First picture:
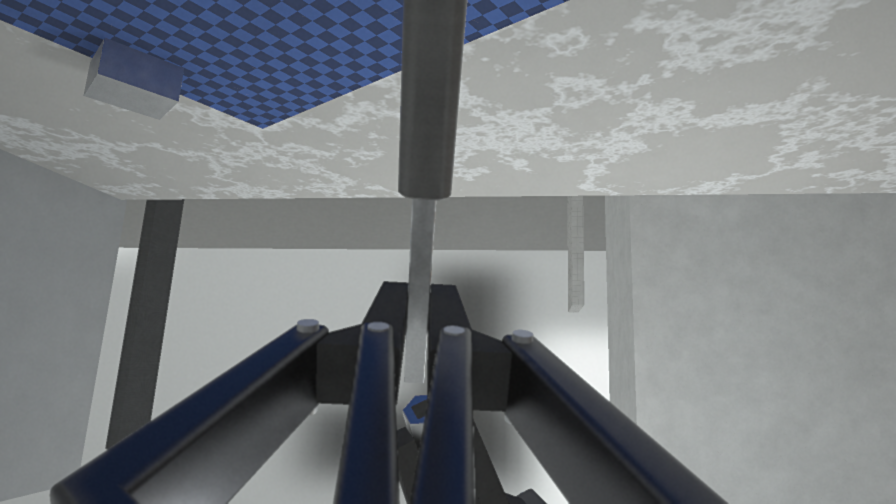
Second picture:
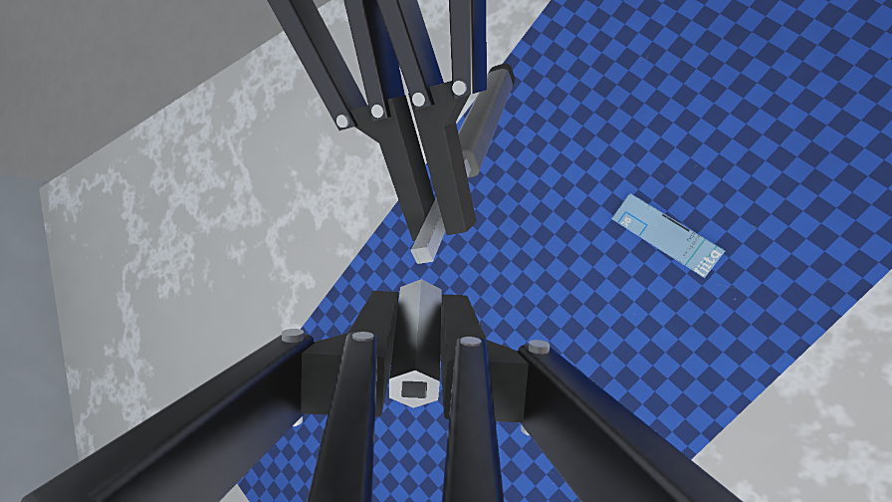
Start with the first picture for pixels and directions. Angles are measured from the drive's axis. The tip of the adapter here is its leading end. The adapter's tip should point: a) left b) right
b

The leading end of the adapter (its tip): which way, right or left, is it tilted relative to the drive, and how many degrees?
Left, 13°

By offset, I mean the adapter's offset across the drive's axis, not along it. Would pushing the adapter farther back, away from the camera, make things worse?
Yes

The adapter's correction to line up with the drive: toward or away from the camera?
Toward

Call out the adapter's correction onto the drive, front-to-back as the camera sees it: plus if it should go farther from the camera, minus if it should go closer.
-4 mm

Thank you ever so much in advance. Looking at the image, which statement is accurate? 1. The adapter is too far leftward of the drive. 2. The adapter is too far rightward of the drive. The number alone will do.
2
